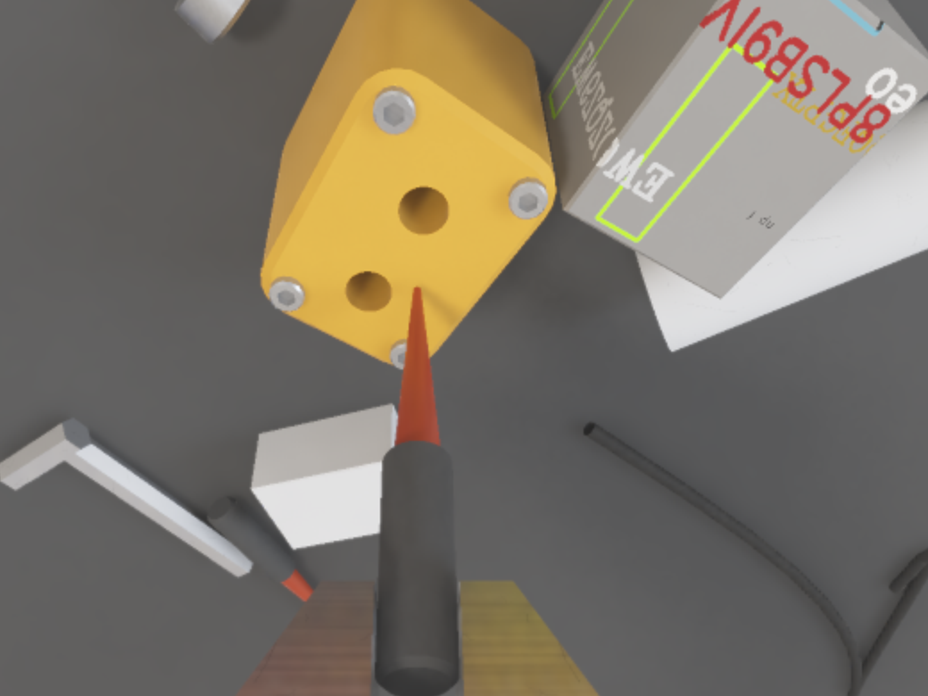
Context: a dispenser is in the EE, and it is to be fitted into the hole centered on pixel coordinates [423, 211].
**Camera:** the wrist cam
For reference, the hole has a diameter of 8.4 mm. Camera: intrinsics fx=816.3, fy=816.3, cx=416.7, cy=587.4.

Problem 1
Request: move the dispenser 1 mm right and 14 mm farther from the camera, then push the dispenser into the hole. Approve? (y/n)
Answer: No. That move goes the wrong way. Move the dispenser 1 mm right and 14 mm closer to the camera. Then slide it straight in.
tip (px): (417, 290)
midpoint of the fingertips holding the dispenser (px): (417, 609)
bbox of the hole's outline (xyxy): [398, 186, 449, 234]
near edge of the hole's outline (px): (423, 186)
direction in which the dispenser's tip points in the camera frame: [0.00, -0.82, 0.57]
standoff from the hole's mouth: 1 mm
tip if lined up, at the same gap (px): (423, 216)
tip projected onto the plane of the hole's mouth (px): (417, 285)
